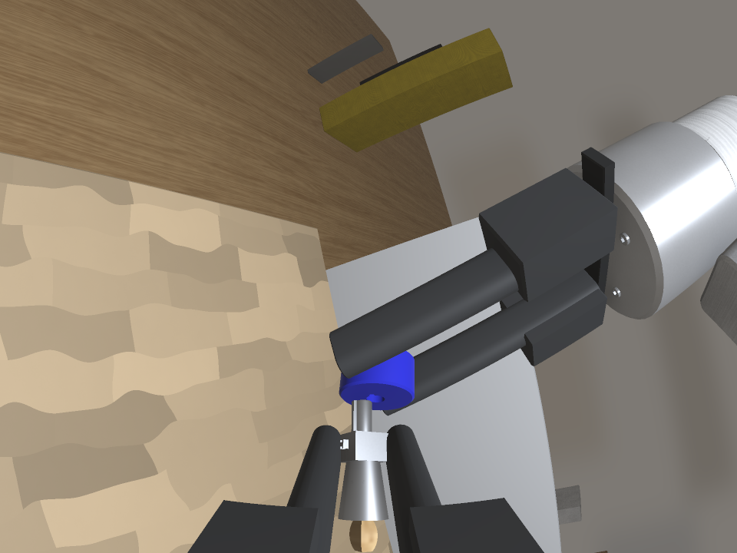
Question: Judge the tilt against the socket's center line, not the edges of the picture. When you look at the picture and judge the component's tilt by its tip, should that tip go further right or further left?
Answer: The tip should go further right.
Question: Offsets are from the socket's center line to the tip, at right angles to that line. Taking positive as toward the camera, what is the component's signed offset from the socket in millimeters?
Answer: -2.2 mm
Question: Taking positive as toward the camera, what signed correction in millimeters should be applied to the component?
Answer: +2.2 mm
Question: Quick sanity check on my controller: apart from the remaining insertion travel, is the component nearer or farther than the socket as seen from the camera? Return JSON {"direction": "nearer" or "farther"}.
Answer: {"direction": "farther"}
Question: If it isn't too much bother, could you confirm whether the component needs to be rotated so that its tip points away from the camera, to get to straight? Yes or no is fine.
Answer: Yes
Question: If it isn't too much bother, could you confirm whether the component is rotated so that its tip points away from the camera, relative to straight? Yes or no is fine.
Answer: No
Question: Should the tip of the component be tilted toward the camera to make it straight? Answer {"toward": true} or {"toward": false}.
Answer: {"toward": false}
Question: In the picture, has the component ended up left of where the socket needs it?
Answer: Yes
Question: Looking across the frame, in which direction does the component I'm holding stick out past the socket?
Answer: To the left.
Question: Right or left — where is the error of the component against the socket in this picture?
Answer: Left
